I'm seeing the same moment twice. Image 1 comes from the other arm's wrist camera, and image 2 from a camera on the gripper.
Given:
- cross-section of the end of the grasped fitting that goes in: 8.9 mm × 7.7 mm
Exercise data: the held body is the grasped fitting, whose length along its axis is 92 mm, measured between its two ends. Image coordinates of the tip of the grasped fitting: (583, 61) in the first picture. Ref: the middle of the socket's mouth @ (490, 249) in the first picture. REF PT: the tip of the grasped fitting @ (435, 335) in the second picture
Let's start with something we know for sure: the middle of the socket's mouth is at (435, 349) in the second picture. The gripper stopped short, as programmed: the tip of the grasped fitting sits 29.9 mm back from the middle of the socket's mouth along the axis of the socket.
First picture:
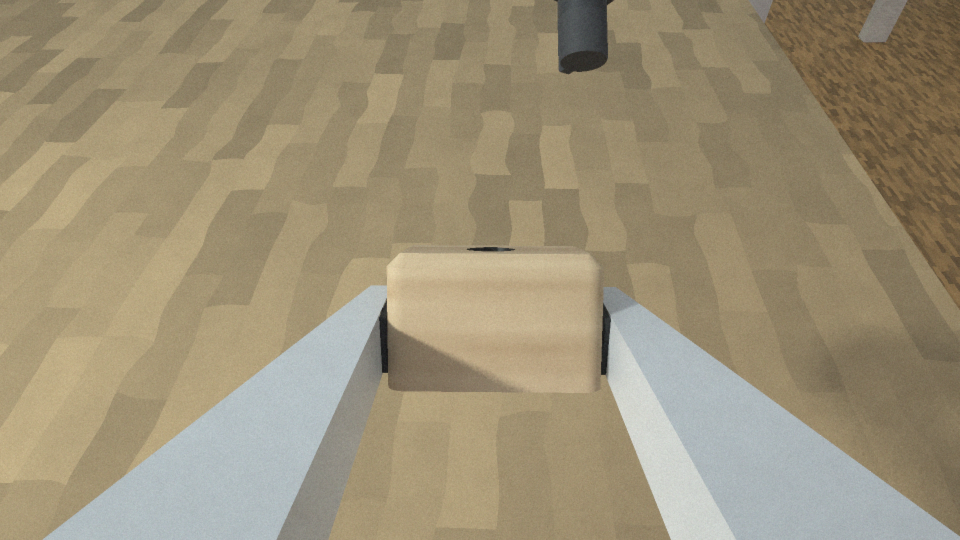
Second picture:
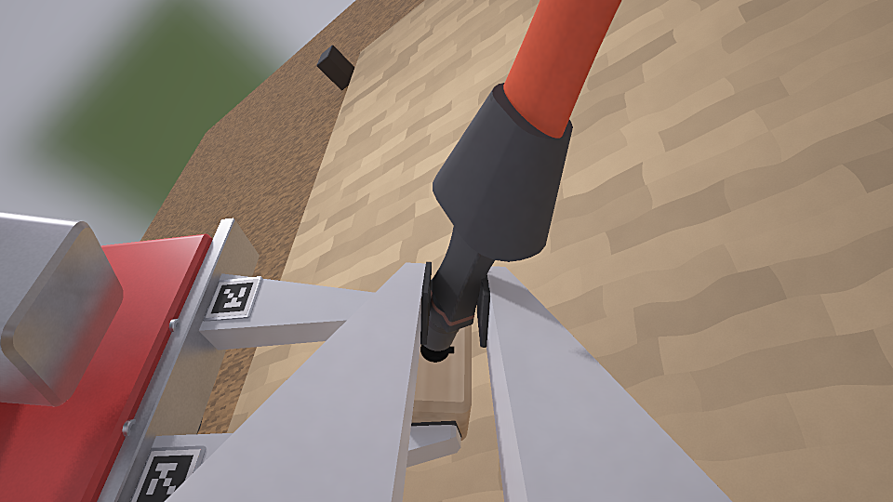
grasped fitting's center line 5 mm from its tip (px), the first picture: (582, 31)
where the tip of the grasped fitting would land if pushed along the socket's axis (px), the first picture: (578, 249)
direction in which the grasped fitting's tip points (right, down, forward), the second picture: [-0.23, 0.64, 0.73]
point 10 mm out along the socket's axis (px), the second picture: (435, 329)
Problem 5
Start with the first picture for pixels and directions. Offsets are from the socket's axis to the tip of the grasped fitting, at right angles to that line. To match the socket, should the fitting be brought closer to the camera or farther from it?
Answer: Closer
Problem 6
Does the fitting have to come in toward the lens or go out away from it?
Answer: in
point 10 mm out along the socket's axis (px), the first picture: (491, 187)
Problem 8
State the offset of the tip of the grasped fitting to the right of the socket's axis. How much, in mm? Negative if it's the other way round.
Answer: 14.3
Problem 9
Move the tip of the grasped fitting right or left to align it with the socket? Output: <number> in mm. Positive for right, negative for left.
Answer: -14.3
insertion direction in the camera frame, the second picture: [-0.03, 0.66, 0.75]
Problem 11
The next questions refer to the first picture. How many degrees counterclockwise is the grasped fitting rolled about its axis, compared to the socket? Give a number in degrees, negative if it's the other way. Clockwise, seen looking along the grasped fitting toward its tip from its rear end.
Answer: 30
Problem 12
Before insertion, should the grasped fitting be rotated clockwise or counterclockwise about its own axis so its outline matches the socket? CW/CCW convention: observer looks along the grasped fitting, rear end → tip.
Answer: clockwise
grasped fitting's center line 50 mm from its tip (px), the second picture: (513, 152)
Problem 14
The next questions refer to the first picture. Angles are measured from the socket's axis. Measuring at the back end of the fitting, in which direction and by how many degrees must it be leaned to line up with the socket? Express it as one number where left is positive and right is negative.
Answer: -2°
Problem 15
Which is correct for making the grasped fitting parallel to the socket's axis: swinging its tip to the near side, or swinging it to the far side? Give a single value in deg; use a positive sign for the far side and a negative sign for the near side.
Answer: 12
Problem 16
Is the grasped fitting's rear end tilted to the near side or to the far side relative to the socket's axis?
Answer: far side
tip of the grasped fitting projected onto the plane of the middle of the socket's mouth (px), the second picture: (433, 398)
